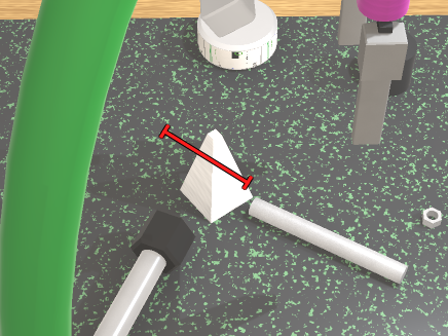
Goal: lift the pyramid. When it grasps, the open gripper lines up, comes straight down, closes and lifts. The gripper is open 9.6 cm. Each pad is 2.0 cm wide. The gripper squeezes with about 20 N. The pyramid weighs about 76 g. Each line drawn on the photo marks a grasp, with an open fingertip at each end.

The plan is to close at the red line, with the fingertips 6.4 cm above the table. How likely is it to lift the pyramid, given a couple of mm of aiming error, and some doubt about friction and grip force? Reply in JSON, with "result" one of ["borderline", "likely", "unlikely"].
{"result": "likely"}
